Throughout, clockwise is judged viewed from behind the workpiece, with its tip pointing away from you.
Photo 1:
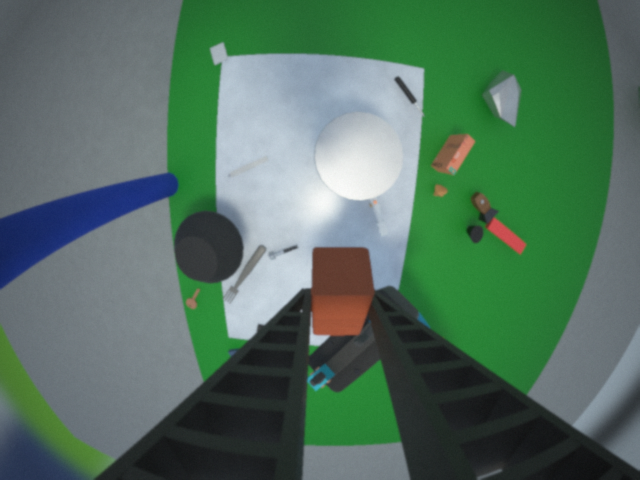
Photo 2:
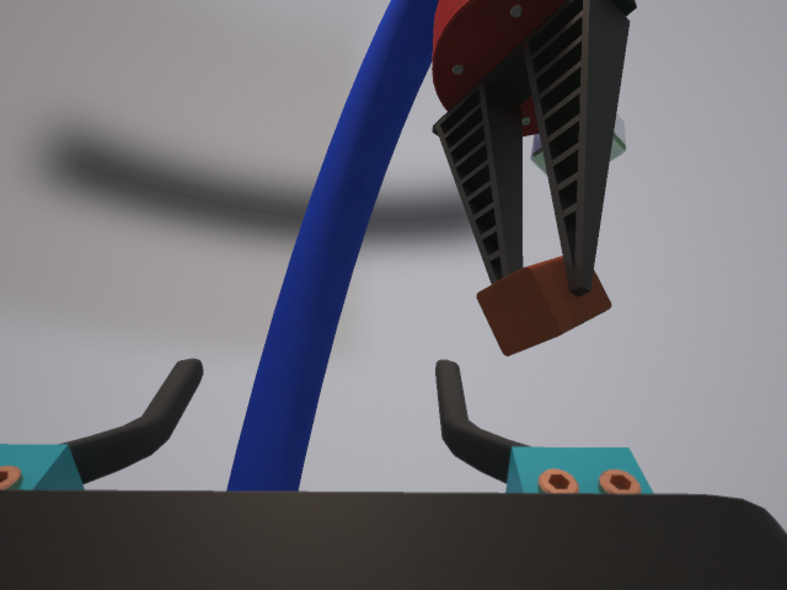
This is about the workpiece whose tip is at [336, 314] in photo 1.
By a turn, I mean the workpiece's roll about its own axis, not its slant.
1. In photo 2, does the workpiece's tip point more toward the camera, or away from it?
Toward
